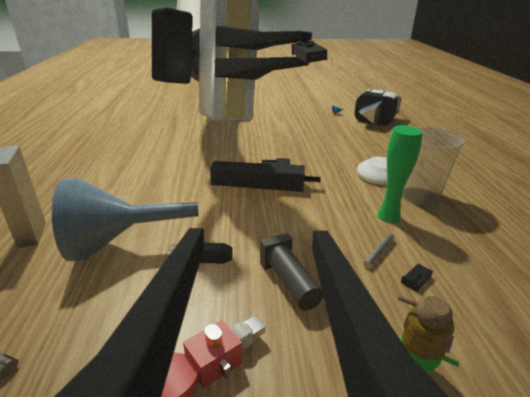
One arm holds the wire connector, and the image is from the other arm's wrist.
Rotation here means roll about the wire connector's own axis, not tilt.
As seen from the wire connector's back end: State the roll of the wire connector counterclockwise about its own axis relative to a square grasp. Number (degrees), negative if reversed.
-13
